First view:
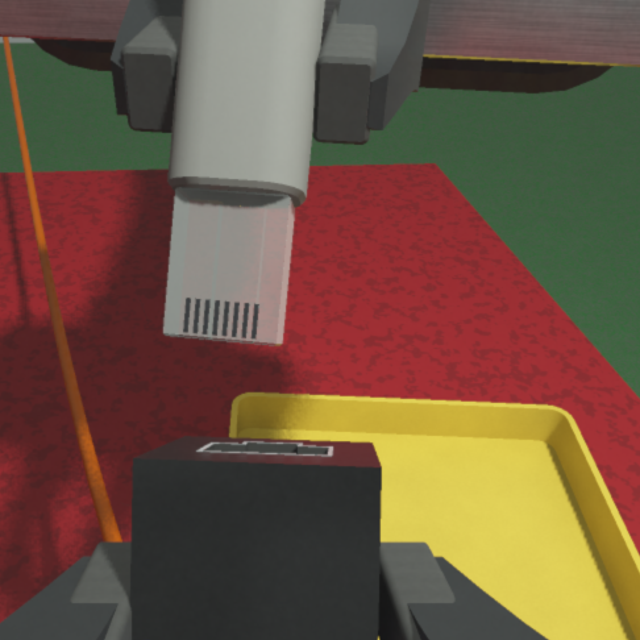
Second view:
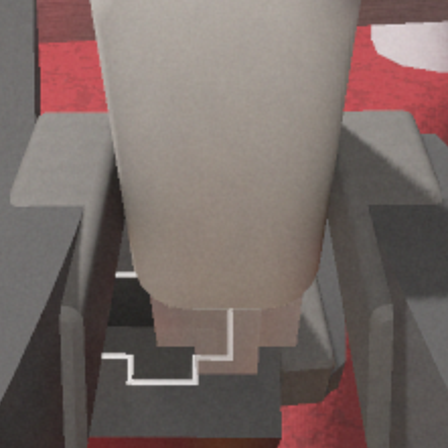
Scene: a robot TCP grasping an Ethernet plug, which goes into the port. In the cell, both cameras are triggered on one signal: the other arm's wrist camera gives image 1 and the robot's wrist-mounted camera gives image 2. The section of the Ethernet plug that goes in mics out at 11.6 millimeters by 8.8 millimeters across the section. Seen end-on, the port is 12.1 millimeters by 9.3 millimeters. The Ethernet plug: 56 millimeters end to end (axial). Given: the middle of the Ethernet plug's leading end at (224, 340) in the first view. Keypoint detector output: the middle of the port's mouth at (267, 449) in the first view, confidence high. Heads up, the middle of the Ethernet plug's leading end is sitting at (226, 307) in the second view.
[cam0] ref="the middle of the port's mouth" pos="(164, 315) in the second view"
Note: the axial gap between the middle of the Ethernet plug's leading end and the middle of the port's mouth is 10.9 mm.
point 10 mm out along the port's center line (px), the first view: (270, 349)
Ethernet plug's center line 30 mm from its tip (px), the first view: (250, 50)
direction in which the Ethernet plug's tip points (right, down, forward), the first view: [-0.09, 0.99, 0.05]
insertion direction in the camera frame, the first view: [-0.02, 1.00, 0.01]
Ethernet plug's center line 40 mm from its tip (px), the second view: (225, 61)
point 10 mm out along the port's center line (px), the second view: (167, 278)
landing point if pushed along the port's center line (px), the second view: (218, 346)
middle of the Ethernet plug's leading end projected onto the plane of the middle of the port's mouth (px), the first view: (222, 444)
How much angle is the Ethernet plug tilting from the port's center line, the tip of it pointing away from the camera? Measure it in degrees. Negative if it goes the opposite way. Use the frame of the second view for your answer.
-1
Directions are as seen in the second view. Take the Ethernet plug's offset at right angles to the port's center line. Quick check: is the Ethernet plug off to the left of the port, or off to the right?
It's off to the right.
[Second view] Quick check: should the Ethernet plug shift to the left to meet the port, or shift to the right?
It should shift to the left.
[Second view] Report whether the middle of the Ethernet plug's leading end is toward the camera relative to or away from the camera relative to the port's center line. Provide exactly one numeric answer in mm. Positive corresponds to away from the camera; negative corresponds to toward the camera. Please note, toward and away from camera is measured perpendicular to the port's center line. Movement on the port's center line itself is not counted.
-2.0
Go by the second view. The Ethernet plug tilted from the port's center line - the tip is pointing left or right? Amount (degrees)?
right, 4°
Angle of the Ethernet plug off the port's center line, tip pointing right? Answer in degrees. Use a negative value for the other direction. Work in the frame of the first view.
-4
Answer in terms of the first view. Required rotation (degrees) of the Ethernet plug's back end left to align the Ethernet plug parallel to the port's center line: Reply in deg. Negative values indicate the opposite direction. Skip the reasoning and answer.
4
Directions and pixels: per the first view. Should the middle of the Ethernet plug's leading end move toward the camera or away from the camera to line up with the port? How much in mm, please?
toward, 3.4 mm
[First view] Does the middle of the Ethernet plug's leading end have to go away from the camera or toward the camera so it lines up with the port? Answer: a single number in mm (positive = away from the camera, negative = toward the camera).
-3.4
